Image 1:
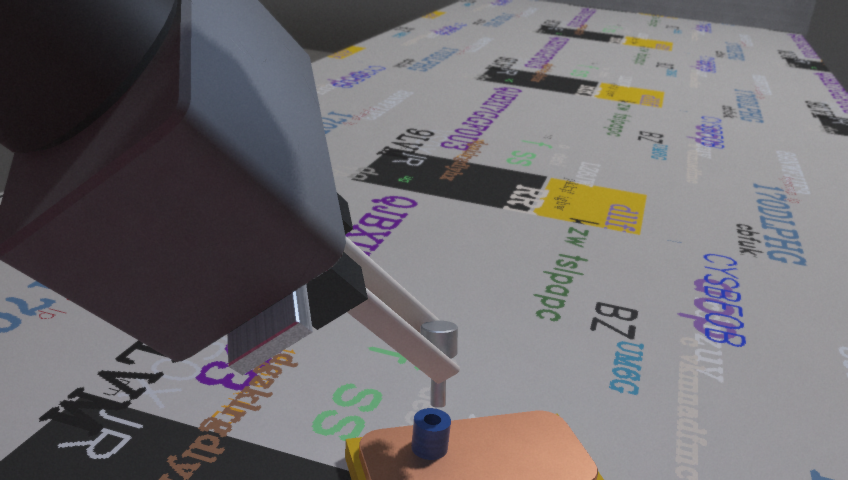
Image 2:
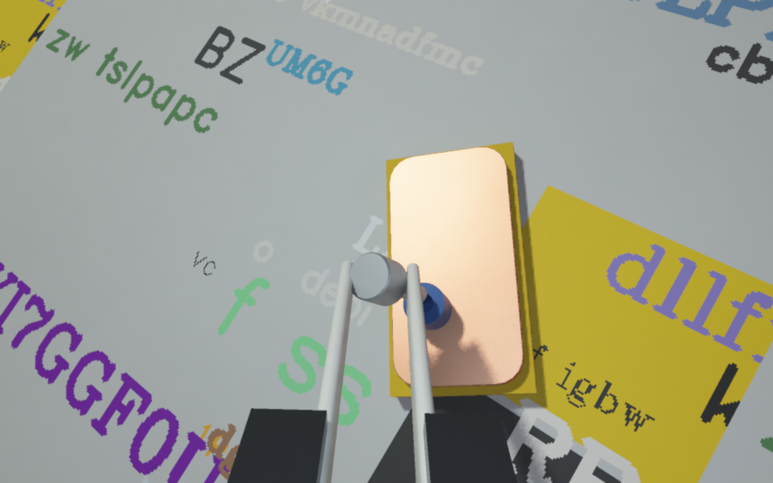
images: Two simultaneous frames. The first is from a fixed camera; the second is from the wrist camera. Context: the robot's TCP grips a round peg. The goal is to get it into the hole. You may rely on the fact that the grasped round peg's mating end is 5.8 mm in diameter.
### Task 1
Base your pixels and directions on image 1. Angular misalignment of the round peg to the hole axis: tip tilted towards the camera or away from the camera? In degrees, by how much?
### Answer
12 deg towards

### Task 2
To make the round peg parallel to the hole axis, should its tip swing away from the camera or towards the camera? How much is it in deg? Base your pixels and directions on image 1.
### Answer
12 deg away

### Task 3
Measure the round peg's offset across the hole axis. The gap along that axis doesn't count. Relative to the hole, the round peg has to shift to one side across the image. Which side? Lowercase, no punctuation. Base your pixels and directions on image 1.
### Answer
left

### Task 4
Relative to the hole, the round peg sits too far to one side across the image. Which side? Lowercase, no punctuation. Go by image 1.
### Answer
right

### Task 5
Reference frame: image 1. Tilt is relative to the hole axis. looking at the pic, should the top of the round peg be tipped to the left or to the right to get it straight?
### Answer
right
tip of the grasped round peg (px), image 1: (438, 404)
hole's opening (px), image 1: (432, 419)
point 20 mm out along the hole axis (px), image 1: (437, 375)
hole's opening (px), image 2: (423, 303)
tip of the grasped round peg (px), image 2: (418, 294)
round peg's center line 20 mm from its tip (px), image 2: (388, 283)
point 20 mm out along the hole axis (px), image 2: (408, 291)
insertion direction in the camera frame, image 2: [0.29, 0.28, 0.92]
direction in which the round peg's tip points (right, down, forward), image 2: [0.50, 0.25, 0.83]
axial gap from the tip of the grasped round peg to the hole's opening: 7 mm
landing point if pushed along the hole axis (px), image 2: (423, 298)
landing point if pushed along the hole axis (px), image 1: (436, 419)

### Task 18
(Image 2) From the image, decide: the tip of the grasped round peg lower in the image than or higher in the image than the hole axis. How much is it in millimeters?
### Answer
2 mm higher

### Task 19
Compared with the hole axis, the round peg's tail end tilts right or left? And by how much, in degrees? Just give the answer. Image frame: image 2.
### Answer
13 deg left
